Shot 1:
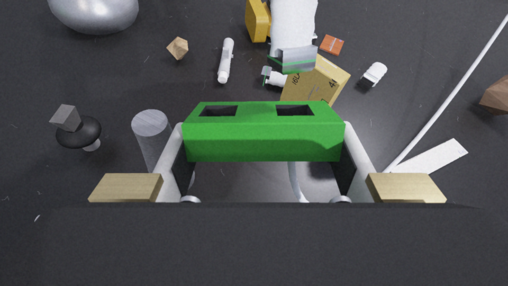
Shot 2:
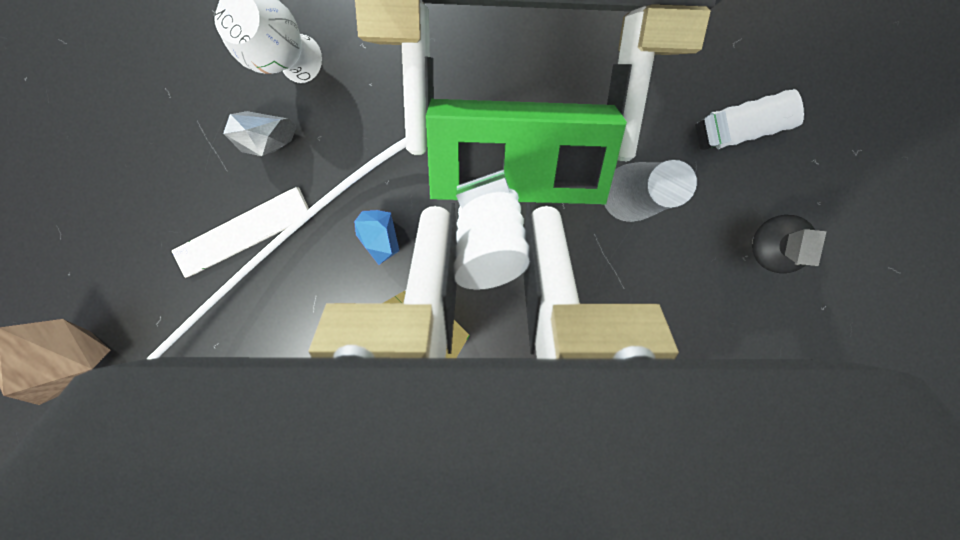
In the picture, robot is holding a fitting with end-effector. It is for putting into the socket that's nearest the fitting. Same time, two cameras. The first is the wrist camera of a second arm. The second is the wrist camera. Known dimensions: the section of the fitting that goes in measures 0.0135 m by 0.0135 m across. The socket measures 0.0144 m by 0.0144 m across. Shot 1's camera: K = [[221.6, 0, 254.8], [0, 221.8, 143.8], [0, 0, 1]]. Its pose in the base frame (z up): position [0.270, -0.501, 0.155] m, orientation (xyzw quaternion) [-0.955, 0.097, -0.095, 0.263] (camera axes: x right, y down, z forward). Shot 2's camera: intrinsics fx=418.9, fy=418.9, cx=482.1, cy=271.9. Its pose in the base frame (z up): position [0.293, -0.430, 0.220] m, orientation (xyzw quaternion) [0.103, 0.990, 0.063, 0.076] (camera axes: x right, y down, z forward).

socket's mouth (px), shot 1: x=293, y=109
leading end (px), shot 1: x=290, y=68
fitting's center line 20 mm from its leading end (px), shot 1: x=294, y=8
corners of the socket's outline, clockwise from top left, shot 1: x=275, y=104, x=307, y=104, x=315, y=115, x=277, y=115
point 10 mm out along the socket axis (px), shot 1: x=295, y=85
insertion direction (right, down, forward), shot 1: [0.01, 0.89, 0.46]
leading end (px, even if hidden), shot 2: x=487, y=197
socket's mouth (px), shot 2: x=481, y=164
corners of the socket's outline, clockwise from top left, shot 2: x=458, y=141, x=505, y=143, x=502, y=186, x=458, y=184
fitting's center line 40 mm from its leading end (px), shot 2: x=491, y=268
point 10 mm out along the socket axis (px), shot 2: x=481, y=179
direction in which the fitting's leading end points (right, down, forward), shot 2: [-0.01, -0.51, 0.86]
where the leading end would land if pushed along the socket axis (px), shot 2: x=487, y=173
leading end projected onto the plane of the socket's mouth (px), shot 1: x=287, y=107
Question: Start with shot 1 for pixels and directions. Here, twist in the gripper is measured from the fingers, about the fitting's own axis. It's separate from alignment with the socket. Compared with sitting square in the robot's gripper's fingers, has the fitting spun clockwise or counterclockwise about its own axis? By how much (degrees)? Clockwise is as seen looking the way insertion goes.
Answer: counterclockwise, 19.4 deg
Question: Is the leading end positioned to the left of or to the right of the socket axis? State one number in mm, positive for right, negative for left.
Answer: -2.5
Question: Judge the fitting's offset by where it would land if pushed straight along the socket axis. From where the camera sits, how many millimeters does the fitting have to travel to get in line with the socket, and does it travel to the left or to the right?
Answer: 2.5 mm, to the right
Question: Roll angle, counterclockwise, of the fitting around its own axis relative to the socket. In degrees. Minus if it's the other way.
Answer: 21.5
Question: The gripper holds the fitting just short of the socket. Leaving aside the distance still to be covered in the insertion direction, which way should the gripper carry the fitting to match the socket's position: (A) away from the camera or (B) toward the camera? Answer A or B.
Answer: B
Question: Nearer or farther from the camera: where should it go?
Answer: nearer
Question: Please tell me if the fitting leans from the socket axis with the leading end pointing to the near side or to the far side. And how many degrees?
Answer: far side, 8.4 deg
